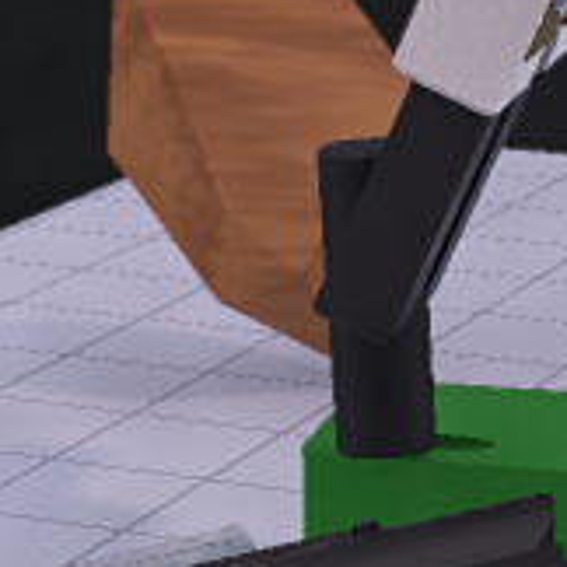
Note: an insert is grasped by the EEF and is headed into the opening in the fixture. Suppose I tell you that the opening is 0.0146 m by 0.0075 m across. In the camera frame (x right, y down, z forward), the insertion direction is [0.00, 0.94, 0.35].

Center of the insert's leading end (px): (386, 450)
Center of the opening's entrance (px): (443, 442)
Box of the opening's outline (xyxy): [393, 433, 494, 450]
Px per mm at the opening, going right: 7.1
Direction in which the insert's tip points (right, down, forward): [0.05, 0.89, 0.46]
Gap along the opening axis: 0.6 mm
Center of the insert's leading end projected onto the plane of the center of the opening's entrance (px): (386, 455)

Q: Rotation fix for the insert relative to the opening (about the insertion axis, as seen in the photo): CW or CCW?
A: CW

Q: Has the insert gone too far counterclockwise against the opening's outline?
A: Yes

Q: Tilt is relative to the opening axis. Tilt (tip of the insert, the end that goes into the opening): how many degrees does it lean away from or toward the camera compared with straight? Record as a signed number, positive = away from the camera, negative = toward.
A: 7°

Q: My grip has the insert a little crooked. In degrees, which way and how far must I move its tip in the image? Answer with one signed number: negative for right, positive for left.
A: 3°

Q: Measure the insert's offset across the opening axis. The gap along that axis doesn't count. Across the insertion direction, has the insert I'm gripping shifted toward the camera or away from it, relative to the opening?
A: It has shifted toward the camera.

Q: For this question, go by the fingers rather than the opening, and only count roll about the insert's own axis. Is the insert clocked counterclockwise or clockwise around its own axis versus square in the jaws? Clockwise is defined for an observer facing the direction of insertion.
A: Counterclockwise
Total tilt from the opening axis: 8 deg
